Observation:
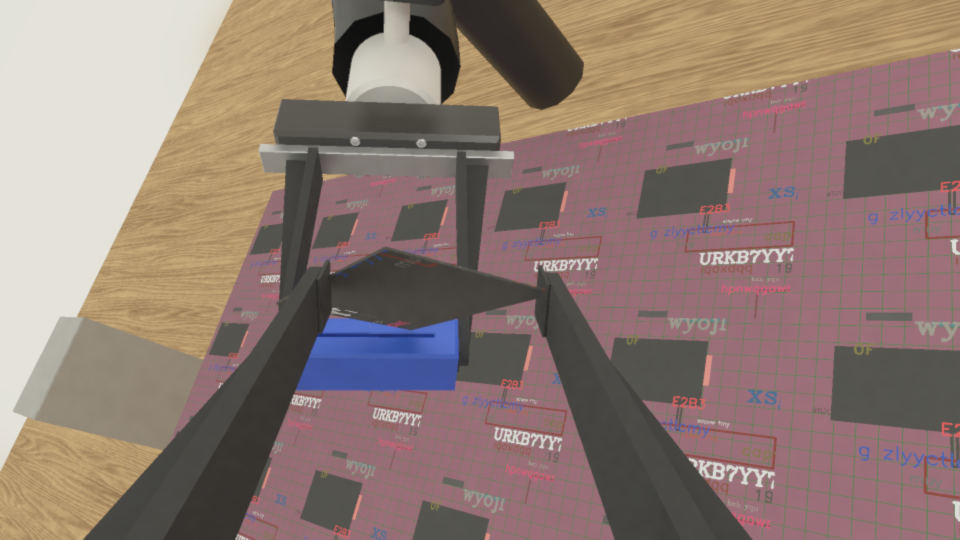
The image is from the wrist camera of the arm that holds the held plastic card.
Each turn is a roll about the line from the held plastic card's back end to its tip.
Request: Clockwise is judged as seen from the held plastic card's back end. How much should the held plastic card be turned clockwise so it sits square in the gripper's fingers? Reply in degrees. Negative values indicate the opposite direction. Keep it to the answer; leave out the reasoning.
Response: -5

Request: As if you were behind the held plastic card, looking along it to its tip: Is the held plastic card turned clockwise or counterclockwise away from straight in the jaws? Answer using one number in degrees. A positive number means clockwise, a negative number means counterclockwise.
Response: 5

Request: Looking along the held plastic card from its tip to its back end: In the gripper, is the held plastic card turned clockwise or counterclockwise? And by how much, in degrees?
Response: 5° counterclockwise
